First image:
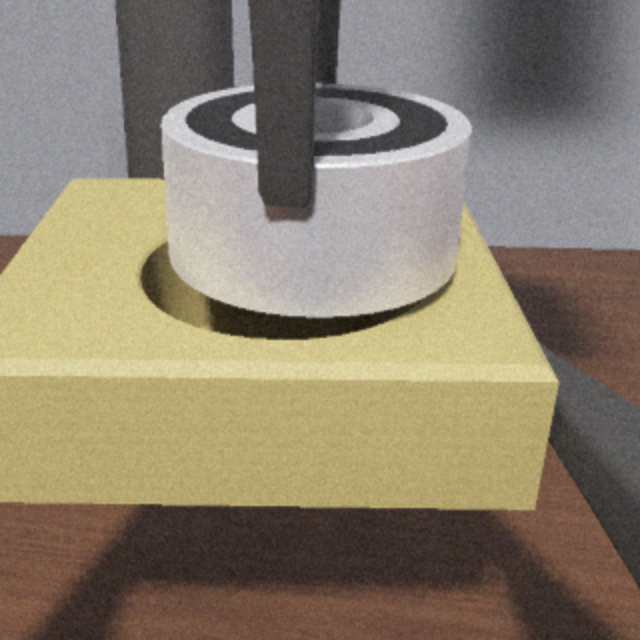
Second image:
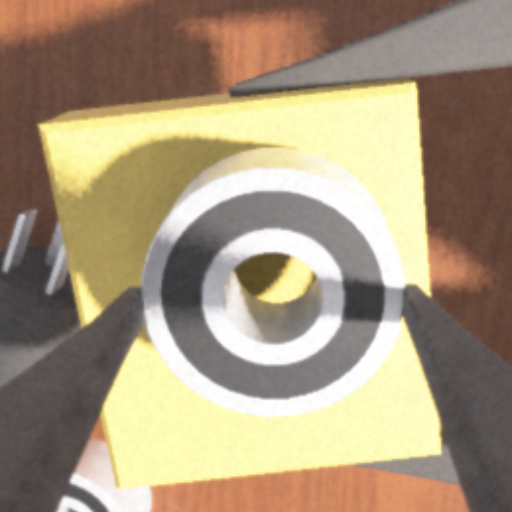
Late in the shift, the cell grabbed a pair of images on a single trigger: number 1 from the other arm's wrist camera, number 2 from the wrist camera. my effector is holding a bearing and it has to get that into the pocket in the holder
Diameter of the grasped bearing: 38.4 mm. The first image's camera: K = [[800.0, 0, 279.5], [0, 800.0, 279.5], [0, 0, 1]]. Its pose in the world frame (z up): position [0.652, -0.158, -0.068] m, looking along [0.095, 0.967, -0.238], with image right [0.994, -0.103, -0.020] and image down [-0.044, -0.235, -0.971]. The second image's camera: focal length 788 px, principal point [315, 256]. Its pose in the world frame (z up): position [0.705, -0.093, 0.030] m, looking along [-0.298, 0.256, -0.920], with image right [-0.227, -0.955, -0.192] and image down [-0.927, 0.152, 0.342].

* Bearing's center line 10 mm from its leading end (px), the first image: [314, 177]
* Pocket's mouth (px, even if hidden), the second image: [279, 278]
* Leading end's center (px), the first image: [312, 248]
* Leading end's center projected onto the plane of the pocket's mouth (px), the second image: [276, 256]
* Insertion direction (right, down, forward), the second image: [-0.03, -0.30, 0.95]
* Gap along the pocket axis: 3 mm
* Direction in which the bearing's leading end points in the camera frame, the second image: [-0.02, -0.30, 0.95]
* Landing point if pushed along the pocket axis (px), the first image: [311, 265]
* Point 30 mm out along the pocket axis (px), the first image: [285, 39]
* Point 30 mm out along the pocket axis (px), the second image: [275, 350]
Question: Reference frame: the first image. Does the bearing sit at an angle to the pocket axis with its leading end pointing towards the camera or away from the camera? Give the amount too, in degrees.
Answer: 0°
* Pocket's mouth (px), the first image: [283, 265]
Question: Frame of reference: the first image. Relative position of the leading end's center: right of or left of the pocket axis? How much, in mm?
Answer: 4 mm right
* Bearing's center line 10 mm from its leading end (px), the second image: [274, 281]
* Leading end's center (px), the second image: [276, 261]
